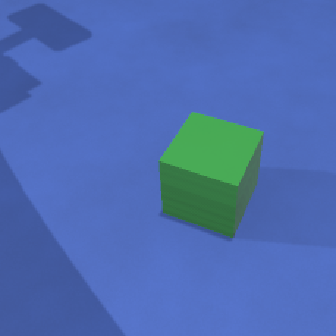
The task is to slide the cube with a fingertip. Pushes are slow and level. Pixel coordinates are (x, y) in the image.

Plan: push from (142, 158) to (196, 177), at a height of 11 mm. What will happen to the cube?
It slides along with almost no turn.
